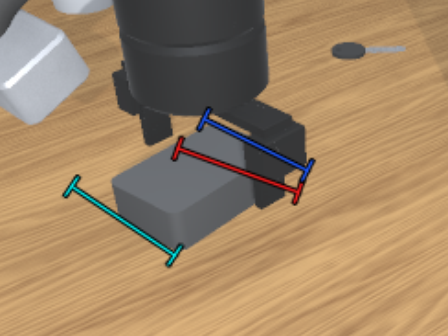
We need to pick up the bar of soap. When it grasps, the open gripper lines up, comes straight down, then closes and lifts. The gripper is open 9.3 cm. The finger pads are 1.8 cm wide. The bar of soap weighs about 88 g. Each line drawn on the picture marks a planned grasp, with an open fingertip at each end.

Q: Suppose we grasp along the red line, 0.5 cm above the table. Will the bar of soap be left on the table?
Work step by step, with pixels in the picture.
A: Open fingertips: (177, 148) and (298, 192)
Way in: clear.
The fingers overlap it by 2.0 cm from their tips.
Width at the pads: 5.4 cm
Once gripped, the pads press on it head-on.
Weight: about 88 g
Center of mass: (198, 183), 3.2 cm horizontally from the middle of where it's gripped
The pads can hold that.
Answer: No
